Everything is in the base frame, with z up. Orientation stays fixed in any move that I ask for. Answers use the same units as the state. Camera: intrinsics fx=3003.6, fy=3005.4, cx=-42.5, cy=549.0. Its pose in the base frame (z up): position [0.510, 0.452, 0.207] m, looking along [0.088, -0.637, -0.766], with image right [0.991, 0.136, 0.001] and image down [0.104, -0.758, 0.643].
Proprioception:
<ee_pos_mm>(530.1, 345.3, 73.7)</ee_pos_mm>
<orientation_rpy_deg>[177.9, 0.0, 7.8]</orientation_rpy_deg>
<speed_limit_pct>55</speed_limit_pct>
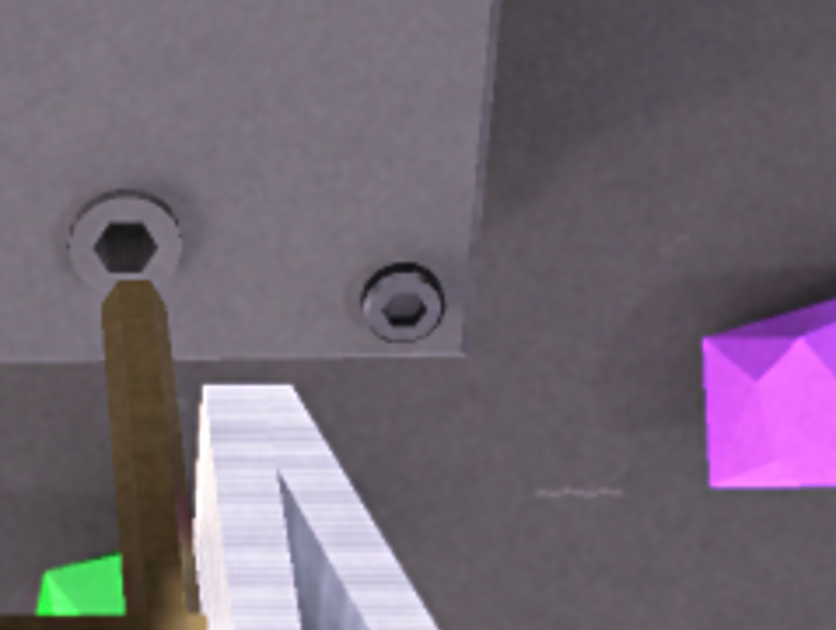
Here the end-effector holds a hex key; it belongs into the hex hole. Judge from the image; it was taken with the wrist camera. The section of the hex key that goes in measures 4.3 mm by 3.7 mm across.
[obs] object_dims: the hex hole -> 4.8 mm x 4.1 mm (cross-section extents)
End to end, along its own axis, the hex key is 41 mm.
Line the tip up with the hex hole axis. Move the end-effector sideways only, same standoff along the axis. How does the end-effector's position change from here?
(1.4, -6.0, 0.7)
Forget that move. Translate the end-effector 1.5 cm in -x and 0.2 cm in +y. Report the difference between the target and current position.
(-15.0, 2.0, 0.0)
